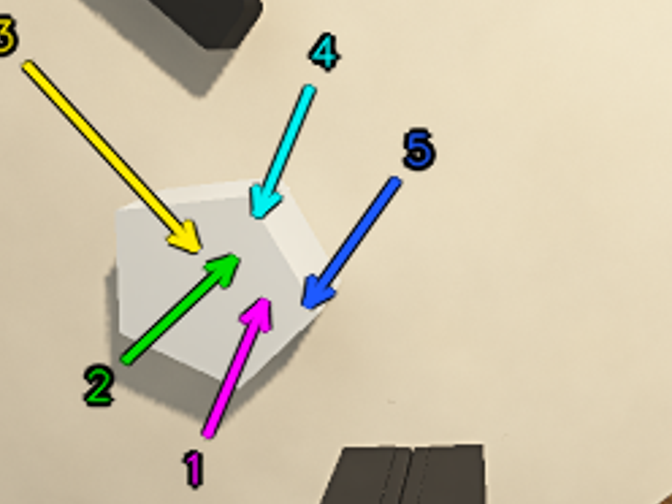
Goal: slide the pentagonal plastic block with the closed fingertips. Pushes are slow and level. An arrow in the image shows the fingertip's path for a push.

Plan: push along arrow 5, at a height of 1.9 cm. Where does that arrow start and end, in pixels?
From (395, 181) to (308, 303)

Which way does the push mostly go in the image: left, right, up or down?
down

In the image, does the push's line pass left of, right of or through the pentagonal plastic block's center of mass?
Right of it

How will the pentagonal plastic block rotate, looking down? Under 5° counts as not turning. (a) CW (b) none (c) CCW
a
